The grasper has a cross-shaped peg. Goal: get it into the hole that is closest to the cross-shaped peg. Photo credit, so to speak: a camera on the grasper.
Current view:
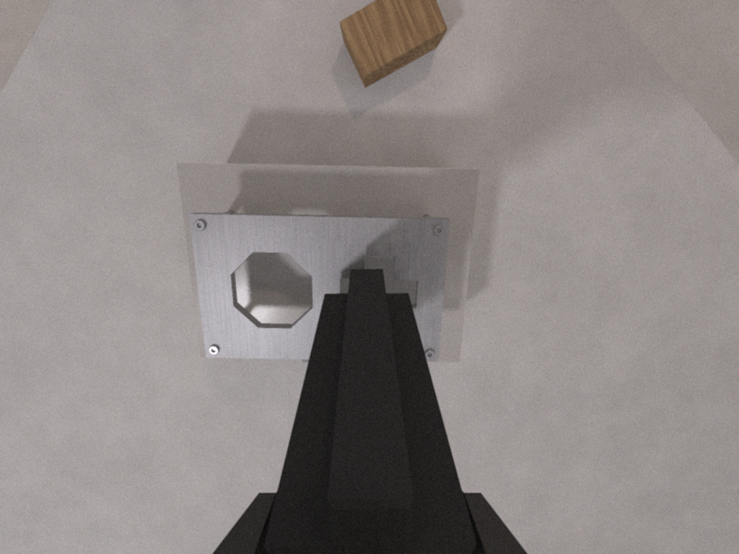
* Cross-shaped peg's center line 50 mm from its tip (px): (367, 365)

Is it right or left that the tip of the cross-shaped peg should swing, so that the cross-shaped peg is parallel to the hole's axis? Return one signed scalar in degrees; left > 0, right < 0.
-0.7

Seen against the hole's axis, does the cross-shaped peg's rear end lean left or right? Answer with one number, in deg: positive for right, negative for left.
0.7
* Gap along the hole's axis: 13.2 mm

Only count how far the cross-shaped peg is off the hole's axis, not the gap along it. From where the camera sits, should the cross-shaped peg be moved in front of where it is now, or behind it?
in front

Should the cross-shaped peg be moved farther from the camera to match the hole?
No
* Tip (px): (366, 306)

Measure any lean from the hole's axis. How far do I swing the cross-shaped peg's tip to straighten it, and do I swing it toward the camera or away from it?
4.8°, away from the camera

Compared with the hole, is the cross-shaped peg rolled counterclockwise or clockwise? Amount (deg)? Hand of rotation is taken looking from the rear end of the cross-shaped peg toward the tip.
Counterclockwise, 1.2°
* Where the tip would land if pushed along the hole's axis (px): (366, 297)
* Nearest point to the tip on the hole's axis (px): (379, 302)
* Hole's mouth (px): (378, 293)
